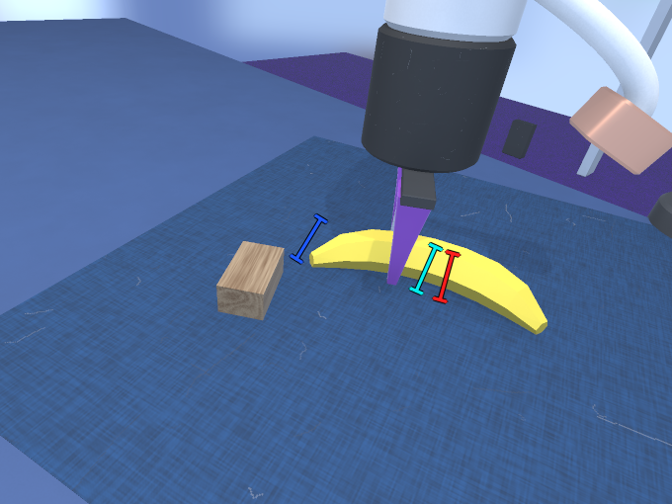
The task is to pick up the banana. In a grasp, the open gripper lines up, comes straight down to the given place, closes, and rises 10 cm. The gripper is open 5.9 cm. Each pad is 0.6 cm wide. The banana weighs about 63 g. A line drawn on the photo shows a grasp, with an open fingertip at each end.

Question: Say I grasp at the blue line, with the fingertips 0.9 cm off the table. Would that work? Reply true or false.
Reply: false
